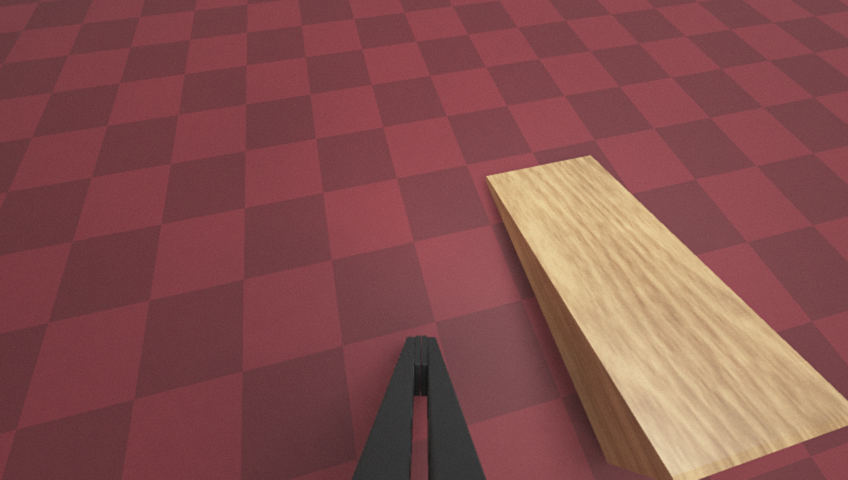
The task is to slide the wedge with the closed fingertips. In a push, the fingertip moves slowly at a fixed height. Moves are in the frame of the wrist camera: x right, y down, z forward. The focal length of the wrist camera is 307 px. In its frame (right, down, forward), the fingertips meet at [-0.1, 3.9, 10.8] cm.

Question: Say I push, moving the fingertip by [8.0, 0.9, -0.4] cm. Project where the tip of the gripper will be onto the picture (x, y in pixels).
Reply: [655, 380]

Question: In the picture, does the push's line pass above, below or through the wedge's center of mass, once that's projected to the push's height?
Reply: Below it

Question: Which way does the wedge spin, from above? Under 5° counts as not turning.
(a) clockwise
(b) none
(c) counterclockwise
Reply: c
